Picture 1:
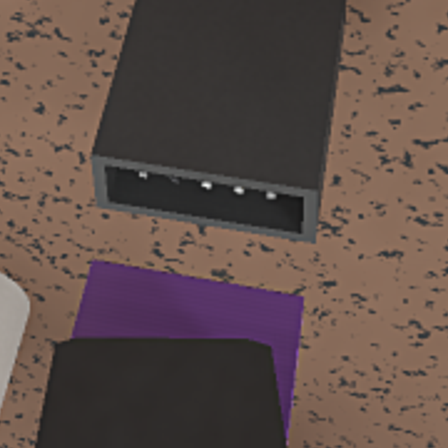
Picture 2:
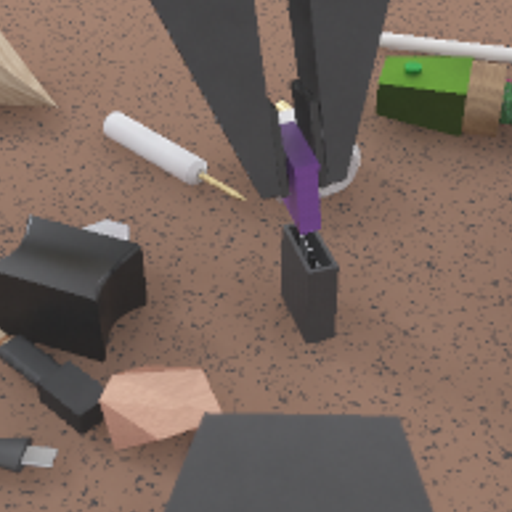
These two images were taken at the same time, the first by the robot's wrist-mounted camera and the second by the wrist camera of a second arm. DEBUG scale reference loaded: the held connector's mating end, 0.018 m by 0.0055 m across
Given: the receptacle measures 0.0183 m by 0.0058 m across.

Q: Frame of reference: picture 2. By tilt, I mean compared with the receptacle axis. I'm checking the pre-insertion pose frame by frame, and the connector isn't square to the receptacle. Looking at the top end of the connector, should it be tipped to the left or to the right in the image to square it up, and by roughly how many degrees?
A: To the right, about 5.0°
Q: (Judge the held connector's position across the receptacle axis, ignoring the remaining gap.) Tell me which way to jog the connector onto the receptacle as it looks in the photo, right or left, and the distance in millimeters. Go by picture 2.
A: Right, 2.8 millimeters
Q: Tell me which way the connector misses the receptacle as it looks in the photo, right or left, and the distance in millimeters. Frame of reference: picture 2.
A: Left, 2.8 millimeters
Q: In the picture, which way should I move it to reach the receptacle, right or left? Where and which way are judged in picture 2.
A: right
